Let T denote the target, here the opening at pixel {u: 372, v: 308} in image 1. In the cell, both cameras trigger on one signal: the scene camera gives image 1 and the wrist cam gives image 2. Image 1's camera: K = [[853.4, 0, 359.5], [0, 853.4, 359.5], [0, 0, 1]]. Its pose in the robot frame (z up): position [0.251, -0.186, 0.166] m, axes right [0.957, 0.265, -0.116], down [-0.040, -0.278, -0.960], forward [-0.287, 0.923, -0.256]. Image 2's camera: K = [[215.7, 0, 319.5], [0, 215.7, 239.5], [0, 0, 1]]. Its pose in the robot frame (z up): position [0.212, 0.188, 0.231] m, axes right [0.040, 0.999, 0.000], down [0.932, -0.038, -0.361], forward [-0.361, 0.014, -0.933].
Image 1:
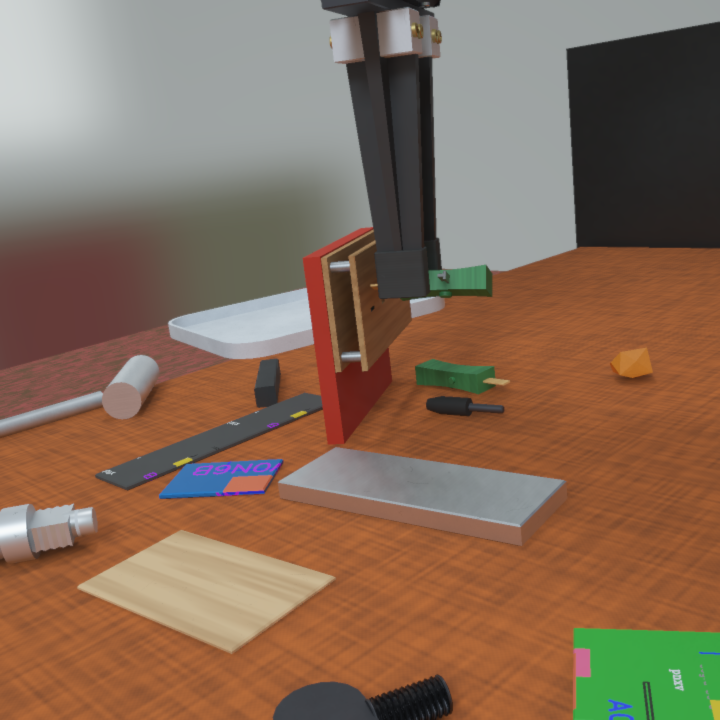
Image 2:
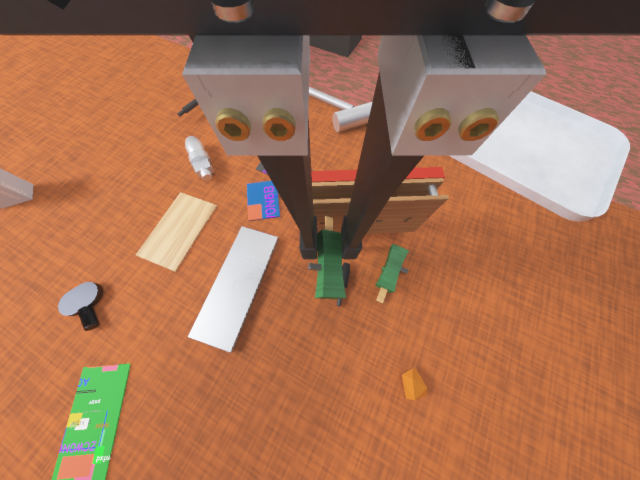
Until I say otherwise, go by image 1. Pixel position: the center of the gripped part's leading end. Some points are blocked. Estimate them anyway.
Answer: [372, 287]
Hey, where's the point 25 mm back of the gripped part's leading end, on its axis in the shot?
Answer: [423, 284]
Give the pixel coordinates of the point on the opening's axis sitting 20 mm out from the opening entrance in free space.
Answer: [413, 305]
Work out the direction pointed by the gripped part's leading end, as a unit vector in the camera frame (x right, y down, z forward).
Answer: [-0.95, 0.02, 0.32]
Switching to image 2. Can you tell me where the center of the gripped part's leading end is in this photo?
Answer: [328, 217]
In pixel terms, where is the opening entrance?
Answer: [324, 222]
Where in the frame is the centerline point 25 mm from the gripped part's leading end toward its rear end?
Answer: [329, 250]
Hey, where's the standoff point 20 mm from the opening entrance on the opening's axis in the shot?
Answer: [326, 248]
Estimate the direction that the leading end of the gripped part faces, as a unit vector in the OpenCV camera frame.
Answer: [0.00, -0.94, 0.35]
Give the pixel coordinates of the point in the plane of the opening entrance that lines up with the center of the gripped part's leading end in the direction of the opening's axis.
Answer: [328, 216]
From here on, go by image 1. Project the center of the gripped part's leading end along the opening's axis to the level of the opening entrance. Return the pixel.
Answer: [371, 287]
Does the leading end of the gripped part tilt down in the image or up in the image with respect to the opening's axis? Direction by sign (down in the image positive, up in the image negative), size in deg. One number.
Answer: -1
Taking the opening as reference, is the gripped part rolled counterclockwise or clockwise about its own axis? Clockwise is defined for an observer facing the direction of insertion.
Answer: clockwise
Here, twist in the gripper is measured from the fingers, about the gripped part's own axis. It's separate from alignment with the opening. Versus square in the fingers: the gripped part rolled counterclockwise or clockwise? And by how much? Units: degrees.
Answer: Can't tell exactly from this view: somewhere between 30° clockwise and 1° clockwise. I'd look again from closer, or from another side.
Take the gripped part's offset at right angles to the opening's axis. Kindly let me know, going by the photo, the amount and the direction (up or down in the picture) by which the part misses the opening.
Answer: Up, 10.1 mm
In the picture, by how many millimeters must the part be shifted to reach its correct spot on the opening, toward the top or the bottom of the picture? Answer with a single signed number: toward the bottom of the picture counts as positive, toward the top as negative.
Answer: +10.1 mm
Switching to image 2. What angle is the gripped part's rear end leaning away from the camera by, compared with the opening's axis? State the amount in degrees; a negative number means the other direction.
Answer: 0
